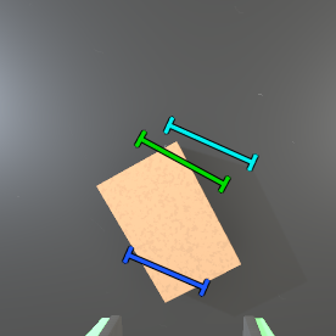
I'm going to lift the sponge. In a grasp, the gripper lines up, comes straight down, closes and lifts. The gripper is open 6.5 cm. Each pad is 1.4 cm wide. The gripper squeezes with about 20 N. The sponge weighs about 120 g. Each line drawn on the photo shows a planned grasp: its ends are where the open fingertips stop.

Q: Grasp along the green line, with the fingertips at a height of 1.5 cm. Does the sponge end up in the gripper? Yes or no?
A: No
